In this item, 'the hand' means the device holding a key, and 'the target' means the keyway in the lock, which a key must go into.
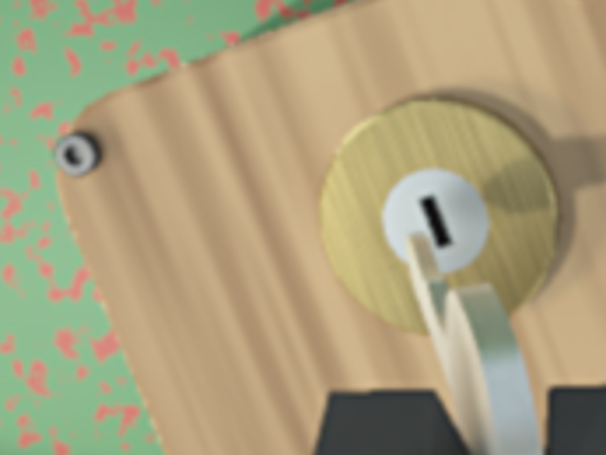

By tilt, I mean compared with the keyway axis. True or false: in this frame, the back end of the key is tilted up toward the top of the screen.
False
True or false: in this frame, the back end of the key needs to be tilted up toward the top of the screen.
True
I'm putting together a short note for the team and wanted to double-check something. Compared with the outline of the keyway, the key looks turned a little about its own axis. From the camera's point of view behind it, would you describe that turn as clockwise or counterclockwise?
Clockwise
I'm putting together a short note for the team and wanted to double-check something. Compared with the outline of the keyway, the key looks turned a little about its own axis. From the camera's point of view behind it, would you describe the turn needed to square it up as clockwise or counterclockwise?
Counterclockwise
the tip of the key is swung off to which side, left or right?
left
